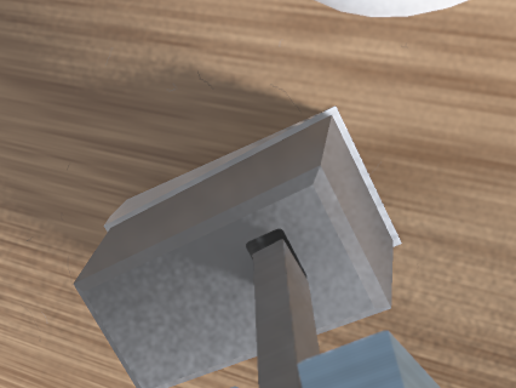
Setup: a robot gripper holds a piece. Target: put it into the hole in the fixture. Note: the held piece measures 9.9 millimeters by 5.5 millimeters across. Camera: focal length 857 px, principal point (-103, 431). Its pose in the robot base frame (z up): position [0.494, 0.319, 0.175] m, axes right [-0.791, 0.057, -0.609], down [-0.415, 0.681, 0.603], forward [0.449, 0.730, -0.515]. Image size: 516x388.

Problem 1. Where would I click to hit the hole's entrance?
(276, 261)

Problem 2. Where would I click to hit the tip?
(280, 268)

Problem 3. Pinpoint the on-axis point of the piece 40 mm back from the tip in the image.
(292, 383)

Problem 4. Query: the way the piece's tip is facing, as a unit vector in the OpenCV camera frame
[0.30, -0.55, 0.77]

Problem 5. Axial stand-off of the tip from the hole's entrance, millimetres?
1.8 mm

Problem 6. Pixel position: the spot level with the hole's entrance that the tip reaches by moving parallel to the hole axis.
(281, 264)

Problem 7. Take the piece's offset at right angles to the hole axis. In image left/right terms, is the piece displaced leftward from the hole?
No

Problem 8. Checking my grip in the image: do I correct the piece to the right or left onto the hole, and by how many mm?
Left, 1.0 mm

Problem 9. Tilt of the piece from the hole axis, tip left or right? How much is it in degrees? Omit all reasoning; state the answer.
left, 8°

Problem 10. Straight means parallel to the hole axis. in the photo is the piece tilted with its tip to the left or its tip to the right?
left

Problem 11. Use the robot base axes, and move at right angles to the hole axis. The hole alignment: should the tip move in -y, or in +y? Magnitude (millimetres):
-y, 0.4 mm

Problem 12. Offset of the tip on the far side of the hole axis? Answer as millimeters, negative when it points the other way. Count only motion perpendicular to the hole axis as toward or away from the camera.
0.4

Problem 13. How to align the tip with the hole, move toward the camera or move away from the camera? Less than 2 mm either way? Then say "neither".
neither

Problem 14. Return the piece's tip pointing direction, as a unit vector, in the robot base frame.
[0.34, 0.21, -0.92]

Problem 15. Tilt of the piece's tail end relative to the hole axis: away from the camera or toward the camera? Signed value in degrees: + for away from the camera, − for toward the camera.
-1

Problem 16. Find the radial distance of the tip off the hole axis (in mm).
1.1 mm
